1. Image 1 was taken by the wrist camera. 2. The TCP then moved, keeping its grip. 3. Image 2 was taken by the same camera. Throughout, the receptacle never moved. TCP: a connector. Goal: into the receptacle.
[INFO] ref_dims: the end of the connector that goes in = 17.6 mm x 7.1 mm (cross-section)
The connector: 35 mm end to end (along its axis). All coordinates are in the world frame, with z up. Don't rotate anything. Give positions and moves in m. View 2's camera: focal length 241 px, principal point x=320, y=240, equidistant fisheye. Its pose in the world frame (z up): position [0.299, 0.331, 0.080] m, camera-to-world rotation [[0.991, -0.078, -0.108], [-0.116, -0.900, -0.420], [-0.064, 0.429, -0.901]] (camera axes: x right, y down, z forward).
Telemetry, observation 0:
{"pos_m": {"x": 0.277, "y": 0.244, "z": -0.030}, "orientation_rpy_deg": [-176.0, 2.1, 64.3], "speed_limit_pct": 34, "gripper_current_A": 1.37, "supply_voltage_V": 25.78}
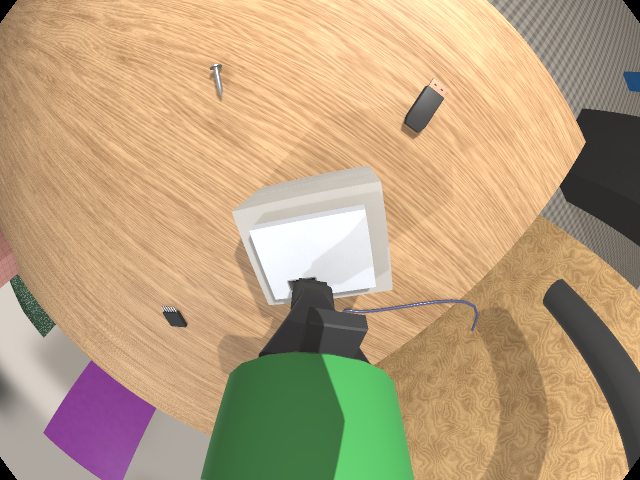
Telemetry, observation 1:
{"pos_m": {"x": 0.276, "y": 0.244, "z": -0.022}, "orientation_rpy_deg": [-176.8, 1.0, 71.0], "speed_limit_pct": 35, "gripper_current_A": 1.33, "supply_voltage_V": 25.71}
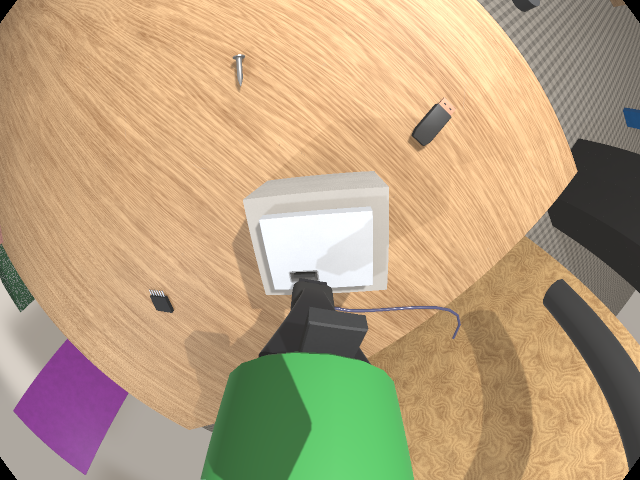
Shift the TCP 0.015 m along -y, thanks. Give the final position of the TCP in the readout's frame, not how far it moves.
{"x": 0.276, "y": 0.229, "z": -0.022}
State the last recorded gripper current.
1.33 A
